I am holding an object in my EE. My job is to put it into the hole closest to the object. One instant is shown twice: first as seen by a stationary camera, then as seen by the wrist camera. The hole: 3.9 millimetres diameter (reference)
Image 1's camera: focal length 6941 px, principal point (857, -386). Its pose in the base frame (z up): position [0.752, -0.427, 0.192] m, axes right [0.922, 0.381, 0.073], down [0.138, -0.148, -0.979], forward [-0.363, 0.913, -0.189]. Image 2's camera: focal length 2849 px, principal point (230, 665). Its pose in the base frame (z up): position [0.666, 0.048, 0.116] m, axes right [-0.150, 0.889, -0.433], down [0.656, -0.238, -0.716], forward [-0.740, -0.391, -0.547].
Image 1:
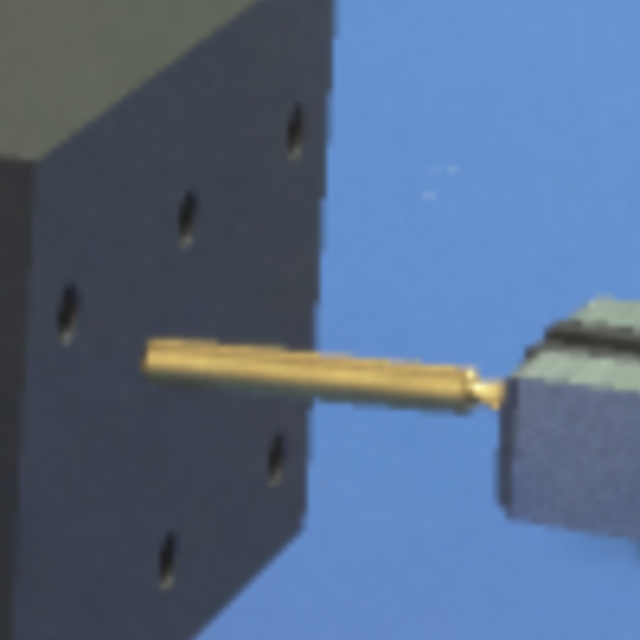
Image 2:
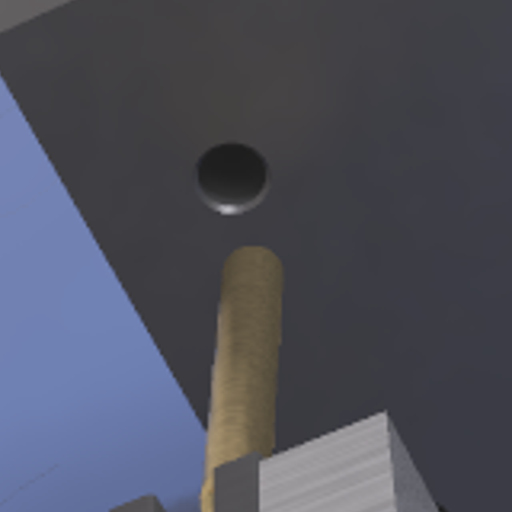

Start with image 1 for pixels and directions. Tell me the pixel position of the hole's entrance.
(68, 313)

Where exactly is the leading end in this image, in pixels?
(148, 361)

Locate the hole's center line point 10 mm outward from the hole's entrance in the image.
(203, 332)

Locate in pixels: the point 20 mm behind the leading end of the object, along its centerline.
(419, 386)

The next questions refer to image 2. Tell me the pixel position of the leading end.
(253, 270)

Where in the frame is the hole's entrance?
(231, 178)

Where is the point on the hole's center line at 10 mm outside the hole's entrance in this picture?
(232, 266)

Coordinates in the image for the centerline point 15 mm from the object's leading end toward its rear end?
(242, 407)

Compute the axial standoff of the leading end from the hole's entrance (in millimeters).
6 mm

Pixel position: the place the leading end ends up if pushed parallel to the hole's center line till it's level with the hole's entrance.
(252, 216)

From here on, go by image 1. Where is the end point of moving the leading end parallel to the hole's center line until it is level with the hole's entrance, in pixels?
(66, 349)

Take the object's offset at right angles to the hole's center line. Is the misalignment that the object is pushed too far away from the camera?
Yes

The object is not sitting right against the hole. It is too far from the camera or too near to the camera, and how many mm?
Too far from the camera, by 1 mm.

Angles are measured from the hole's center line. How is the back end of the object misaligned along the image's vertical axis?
Tilted up

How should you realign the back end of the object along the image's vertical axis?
Tilt it down

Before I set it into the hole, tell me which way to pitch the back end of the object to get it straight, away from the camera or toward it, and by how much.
Away from the camera by 2°

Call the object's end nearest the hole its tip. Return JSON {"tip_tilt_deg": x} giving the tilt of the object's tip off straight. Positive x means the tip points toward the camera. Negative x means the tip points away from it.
{"tip_tilt_deg": -2}

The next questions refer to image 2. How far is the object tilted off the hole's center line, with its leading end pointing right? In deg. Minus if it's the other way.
2
